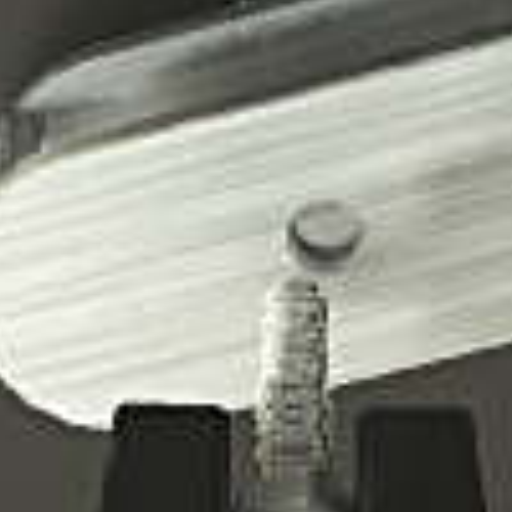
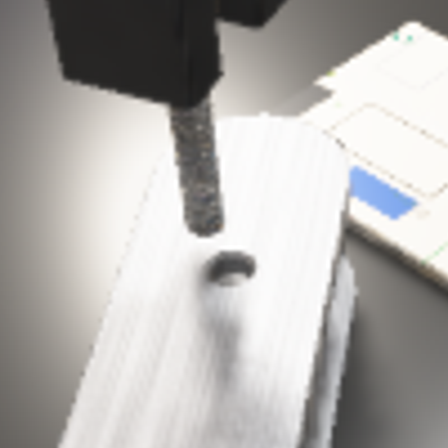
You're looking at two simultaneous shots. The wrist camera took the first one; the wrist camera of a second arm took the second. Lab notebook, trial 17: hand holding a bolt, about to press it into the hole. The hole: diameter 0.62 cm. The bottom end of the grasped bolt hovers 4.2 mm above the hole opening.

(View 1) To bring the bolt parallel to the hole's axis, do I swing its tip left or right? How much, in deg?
0 degrees

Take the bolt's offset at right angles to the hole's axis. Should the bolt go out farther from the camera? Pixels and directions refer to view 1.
No

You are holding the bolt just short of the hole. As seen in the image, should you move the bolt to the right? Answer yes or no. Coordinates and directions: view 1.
Yes

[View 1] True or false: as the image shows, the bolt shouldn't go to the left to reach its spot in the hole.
True
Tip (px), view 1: (295, 306)
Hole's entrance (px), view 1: (327, 237)
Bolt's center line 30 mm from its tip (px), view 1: (292, 489)
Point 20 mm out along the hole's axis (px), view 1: (329, 345)
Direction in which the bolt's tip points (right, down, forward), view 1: [0.00, -0.36, 0.93]
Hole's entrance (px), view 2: (230, 268)
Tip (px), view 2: (205, 224)
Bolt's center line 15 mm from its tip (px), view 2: (194, 142)
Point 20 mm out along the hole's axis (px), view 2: (216, 159)
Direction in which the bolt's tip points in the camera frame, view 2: [0.02, 0.72, 0.69]
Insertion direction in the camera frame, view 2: [0.02, 0.72, 0.69]
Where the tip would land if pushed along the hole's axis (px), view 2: (208, 246)
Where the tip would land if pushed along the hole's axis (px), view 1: (295, 284)
